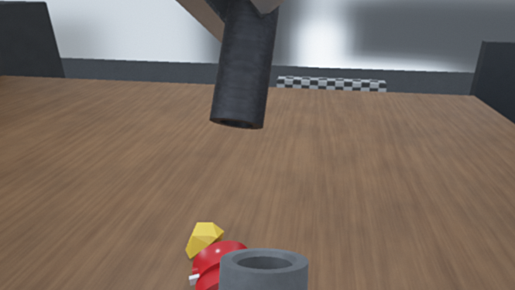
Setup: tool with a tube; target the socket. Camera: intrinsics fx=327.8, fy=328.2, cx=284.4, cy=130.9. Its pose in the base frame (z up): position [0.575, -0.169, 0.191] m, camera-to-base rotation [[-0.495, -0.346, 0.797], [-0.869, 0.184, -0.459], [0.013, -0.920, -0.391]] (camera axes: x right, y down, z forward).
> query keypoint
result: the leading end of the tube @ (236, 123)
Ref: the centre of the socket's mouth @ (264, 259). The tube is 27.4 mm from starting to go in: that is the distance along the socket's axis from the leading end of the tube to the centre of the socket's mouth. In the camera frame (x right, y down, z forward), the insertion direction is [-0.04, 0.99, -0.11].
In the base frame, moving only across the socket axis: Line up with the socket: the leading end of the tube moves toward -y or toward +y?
-y
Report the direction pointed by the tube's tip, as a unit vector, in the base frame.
[-0.40, 0.36, -0.84]
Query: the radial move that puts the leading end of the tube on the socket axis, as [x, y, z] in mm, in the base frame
[-0.6, -7.4, -2.0]
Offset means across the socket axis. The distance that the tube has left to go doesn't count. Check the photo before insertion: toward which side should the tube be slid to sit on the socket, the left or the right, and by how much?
The right, 7.1 mm
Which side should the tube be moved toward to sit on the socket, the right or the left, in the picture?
right
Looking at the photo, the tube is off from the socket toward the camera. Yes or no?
Yes
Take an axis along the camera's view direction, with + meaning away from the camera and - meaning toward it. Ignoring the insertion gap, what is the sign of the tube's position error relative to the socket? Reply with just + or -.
-
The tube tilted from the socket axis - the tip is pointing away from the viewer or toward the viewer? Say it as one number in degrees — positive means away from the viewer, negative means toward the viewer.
-2
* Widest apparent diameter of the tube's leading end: 54 px
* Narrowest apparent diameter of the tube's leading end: 8 px
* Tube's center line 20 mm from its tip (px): (250, 32)
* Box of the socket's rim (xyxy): [236, 251, 292, 267]
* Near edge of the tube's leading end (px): (235, 119)
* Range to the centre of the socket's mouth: 7.3 cm
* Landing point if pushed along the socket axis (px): (229, 263)
